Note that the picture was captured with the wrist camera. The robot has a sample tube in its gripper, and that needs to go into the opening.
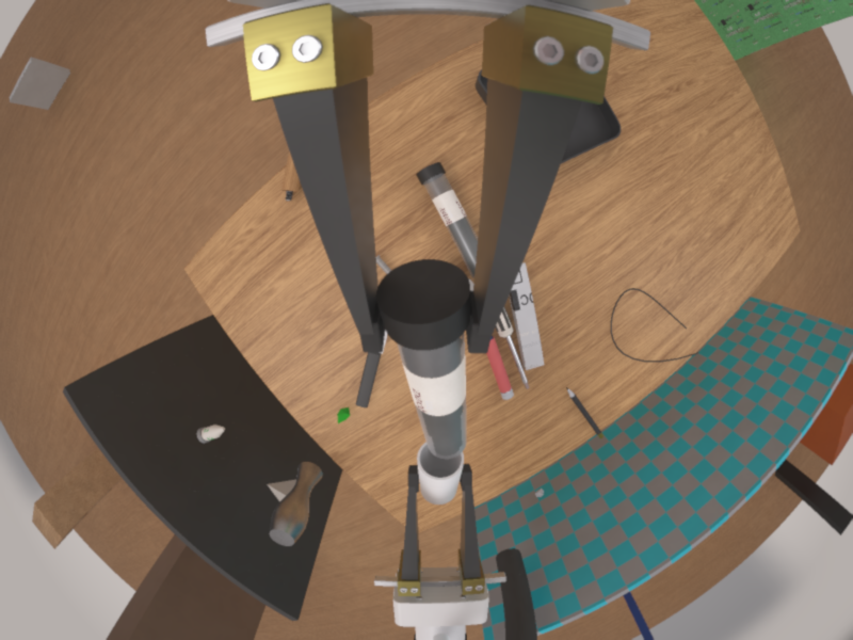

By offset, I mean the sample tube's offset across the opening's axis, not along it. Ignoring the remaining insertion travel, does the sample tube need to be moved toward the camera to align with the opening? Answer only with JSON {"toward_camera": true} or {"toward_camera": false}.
{"toward_camera": true}
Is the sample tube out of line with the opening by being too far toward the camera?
No
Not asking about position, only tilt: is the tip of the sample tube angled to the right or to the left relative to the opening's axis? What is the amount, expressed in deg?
right, 5°
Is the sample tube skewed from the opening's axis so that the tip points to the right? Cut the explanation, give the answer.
yes
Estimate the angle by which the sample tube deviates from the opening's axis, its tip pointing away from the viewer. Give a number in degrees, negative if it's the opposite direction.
3
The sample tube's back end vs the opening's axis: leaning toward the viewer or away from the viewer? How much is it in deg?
toward, 3°
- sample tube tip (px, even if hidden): (446, 441)
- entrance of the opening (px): (440, 458)
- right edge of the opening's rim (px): (461, 459)
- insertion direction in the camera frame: [0.01, 0.70, 0.71]
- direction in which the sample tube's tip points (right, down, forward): [0.11, 0.66, 0.74]
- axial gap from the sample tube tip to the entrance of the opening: 3.5 mm
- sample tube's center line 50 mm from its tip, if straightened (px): (450, 403)
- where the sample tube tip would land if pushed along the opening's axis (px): (446, 443)
